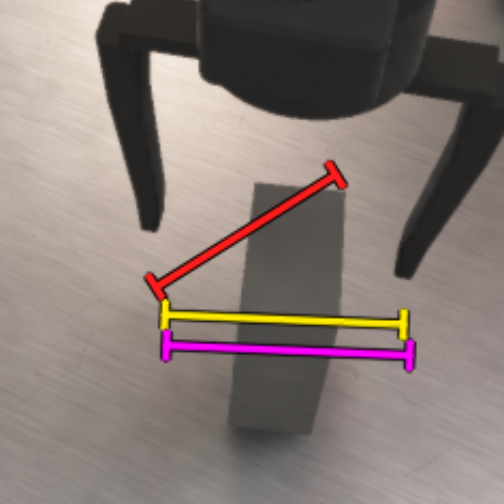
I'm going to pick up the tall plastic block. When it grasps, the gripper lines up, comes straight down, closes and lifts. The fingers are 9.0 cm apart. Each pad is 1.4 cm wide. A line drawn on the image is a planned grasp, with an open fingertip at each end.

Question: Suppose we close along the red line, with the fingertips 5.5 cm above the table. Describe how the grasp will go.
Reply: It slips out as the fingers close.
